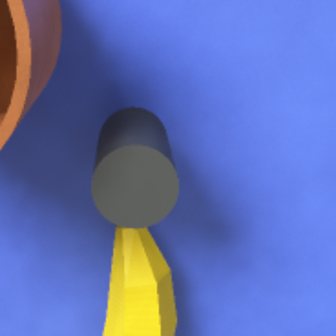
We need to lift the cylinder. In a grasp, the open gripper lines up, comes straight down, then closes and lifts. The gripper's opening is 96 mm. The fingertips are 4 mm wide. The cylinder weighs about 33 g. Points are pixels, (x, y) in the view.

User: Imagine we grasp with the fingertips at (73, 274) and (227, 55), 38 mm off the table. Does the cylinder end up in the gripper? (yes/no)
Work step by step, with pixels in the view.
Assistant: Way in: clear.
The fingers overlap it by 19 mm from their tips.
Width at the pads: 27 mm
Once gripped, the pads press on it about 10° from head-on.
Weight: about 33 g
Center of mass: (133, 162), 4 mm horizontally from the middle of where it's gripped
The pads can hold that.
Answer: yes
